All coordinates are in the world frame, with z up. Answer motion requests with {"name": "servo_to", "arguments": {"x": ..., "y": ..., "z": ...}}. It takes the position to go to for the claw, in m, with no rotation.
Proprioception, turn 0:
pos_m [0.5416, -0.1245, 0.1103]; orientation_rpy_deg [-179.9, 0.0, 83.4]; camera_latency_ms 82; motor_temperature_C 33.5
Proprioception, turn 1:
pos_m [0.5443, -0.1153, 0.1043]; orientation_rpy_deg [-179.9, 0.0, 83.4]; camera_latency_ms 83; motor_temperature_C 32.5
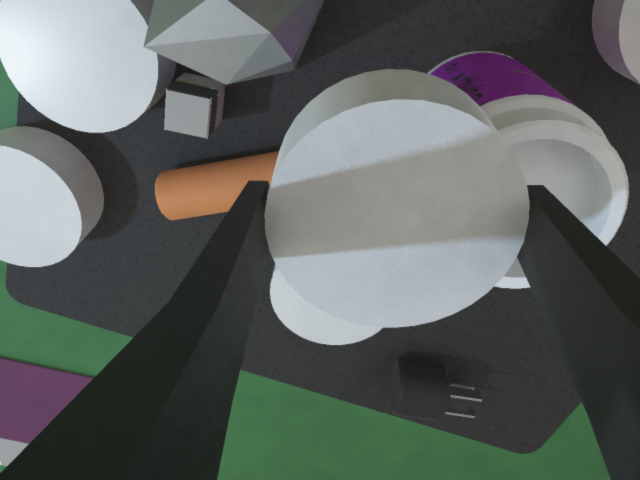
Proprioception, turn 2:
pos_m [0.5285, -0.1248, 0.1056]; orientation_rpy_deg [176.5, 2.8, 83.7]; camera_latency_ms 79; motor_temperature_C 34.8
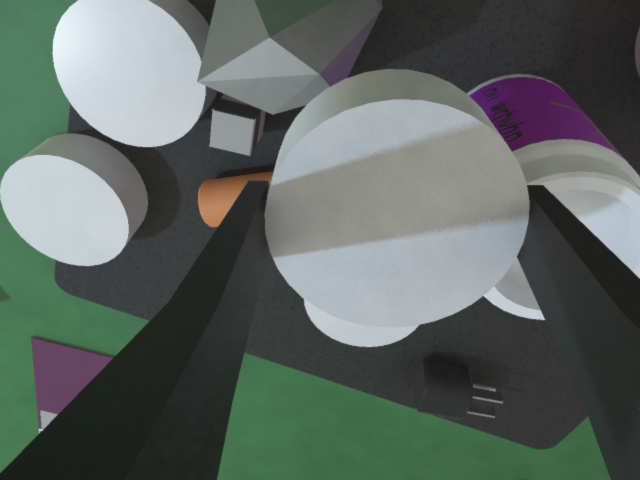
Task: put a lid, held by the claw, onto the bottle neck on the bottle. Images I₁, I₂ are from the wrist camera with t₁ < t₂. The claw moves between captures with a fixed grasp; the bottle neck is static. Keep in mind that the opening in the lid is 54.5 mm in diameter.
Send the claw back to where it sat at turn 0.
{"name": "servo_to", "arguments": {"x": 0.5416, "y": -0.1245, "z": 0.1103}}
